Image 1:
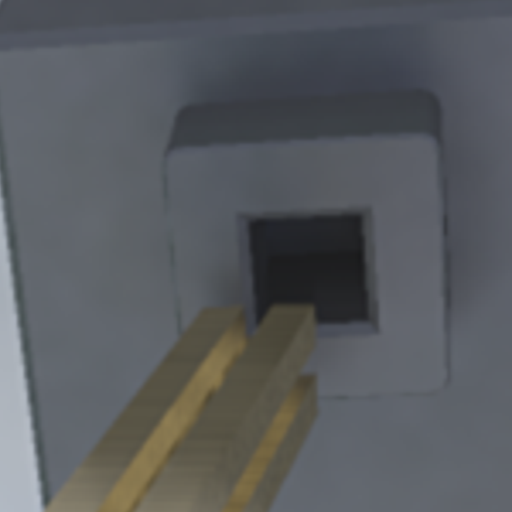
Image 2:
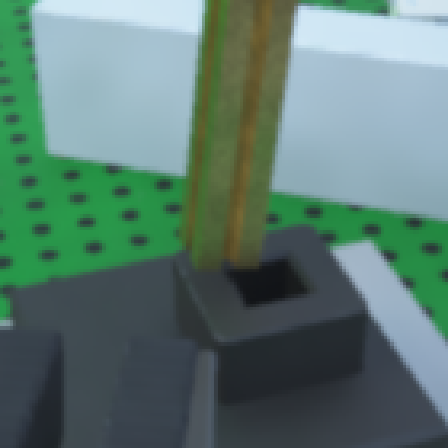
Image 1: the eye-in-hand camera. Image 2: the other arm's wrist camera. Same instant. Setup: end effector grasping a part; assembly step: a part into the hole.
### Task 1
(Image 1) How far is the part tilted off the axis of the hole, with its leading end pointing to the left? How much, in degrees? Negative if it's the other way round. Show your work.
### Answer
Leading end at [261, 360]
30 mm back along its center line: [205, 449]
If it were straight, that would be at [238, 503]
The difference has a component of 40.7 px to the left
At about 12.52 px/mm, that's 40.7 / 12.52 = 3.3 mm
Its rear end leans asin(3.3 / 30) = 6° that way, so its leading end points to the right
Answer: -6
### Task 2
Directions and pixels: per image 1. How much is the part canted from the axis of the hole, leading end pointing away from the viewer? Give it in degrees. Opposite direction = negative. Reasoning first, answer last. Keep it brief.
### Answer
If it were straight, the part would be seen about 23° from end-on
It's seen about 16° from end-on
Its rear end leans 23 - 16 = 7° toward the viewer, so its leading end points away from the viewer
Answer: 7
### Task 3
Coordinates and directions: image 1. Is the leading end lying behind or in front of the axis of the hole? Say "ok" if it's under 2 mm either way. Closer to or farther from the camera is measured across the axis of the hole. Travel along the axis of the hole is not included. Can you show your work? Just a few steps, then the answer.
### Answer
Image 1: leading end at [261, 360], hole at [308, 275]
Image 2: leading end at [218, 252], hole at [268, 277]
Let g be the gap along the axis, d the offset away from image 1's camera, and s the offset to the right in image 1
s ≈ -3.1 mm
In image 1 it looks 8.1 mm out along the axis: 0.35 g + 0.94 d + 0.02 s = 8.1
In image 2 it looks 3.8 mm out along the axis: 0.79 g - 0.1 d - 0.6 s = 3.8
Solving: g = 3.4 mm, d = 7.4 mm
Answer: Behind
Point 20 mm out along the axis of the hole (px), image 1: [297, 360]
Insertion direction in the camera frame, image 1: [0.08, -0.50, 0.86]
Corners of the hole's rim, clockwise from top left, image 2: [225, 266], [286, 252], [311, 290], [248, 304]
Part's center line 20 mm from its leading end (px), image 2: [233, 133]
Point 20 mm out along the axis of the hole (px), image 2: [270, 168]
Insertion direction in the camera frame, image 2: [0.02, 0.75, 0.66]
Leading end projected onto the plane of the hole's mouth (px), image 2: [218, 270]
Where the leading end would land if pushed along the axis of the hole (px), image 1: [263, 346]
